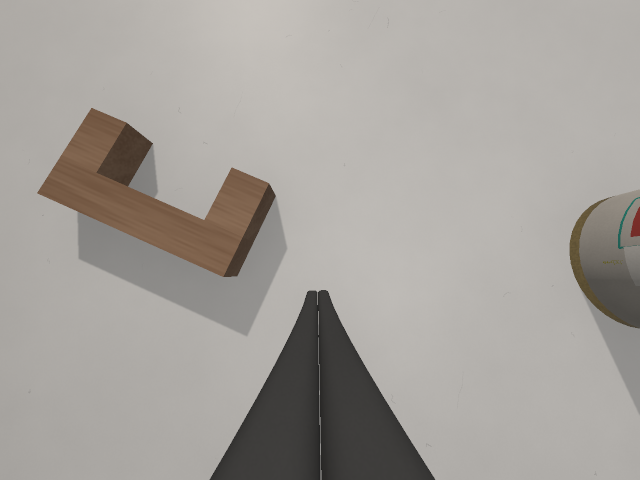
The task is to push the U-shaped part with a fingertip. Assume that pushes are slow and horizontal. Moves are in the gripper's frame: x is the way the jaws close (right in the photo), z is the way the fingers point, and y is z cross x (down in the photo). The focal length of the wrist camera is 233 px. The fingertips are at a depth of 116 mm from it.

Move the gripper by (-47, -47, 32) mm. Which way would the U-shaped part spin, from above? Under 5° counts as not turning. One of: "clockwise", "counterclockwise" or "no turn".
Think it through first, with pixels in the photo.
The push goes from (317, 299) to (227, 190).
In the photo, it goes mostly up.
The center of mass is at (161, 203).
The push's line passes right of the center of mass.
Pushing up, right of the center of mass, turns it counterclockwise.
Answer: counterclockwise

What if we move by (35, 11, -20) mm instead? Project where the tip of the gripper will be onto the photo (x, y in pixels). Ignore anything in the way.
(397, 346)

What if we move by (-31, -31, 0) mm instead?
(246, 245)
